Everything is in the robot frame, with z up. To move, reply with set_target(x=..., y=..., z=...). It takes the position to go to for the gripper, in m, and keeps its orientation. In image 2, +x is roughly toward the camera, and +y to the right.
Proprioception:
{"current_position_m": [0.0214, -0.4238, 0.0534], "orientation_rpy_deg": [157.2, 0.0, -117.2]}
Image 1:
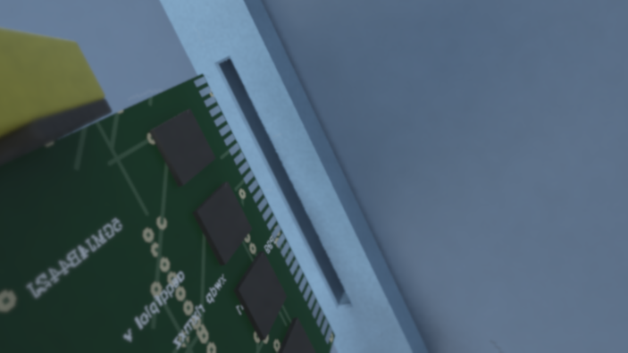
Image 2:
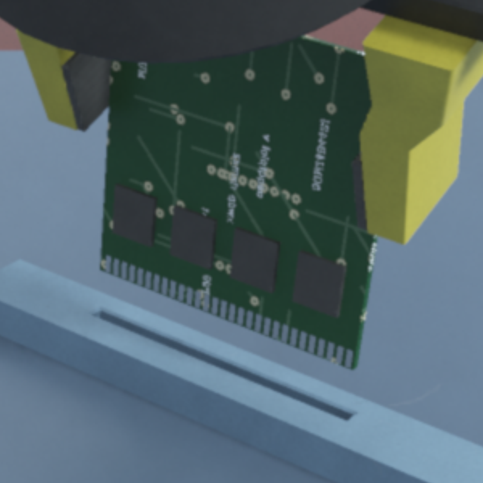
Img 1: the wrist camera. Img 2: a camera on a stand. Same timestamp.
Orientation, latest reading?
[157.2, 0.0, -117.2]
